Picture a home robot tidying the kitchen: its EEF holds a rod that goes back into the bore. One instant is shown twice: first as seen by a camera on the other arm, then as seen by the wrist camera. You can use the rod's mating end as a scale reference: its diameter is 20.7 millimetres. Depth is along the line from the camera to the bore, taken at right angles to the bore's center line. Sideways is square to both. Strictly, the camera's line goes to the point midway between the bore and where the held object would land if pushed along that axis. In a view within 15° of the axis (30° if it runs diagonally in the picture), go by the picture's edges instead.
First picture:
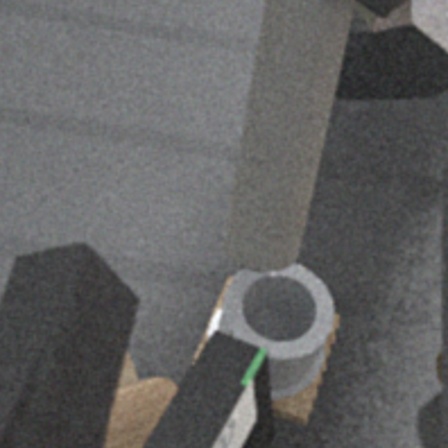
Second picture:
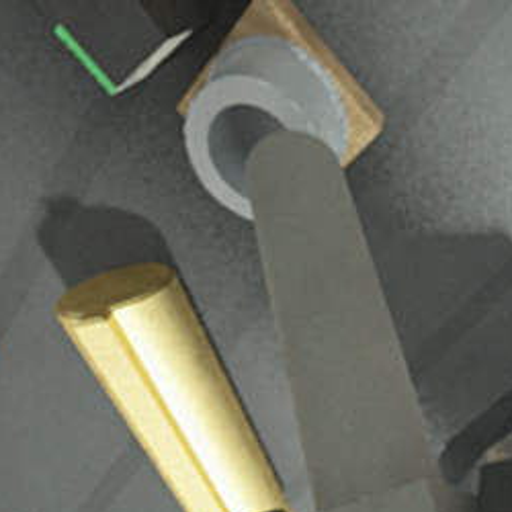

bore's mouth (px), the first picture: (279, 307)
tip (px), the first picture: (260, 254)
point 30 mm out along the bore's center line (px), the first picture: (298, 253)
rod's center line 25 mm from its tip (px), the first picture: (275, 177)
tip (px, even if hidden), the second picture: (293, 173)
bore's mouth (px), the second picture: (255, 156)
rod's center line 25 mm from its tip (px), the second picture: (314, 250)
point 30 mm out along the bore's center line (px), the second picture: (217, 215)
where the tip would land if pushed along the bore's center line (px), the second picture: (305, 151)
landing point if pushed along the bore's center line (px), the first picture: (253, 276)
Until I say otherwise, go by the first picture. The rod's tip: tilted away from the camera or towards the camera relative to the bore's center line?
towards
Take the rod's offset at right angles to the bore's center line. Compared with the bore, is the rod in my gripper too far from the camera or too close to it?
It's too far from the camera.
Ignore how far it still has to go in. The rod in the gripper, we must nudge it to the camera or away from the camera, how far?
To the camera, 7.2 mm.
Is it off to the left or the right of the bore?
left
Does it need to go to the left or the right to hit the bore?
right
